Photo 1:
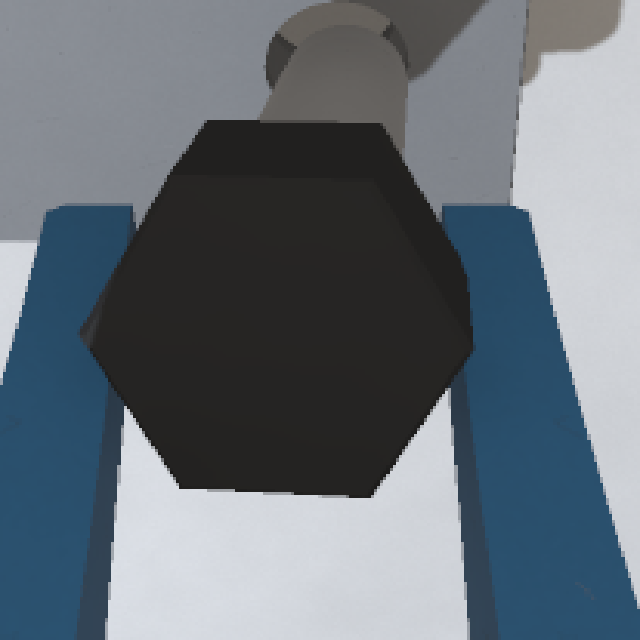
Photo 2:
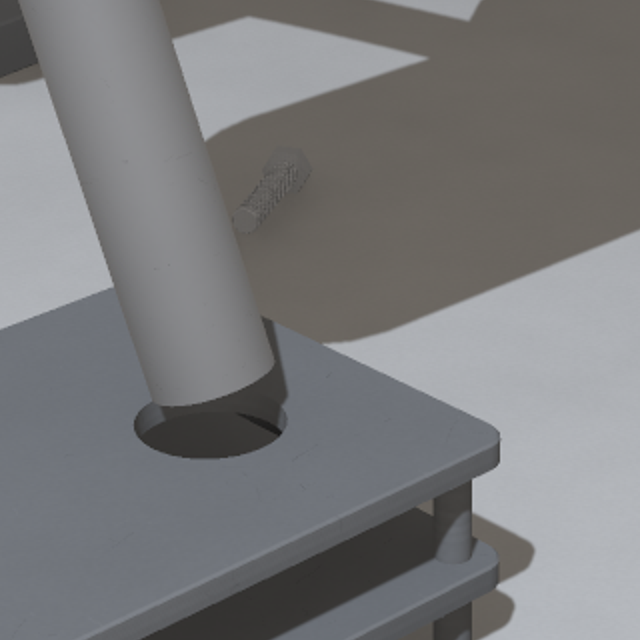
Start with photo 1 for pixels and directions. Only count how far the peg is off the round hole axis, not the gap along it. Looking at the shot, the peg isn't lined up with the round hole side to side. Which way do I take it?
Left

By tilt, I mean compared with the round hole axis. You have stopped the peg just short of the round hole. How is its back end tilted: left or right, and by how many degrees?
Left, 5°

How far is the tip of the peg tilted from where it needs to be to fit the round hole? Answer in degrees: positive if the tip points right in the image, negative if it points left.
+5°

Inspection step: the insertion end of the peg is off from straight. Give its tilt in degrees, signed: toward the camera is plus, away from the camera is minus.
-17°
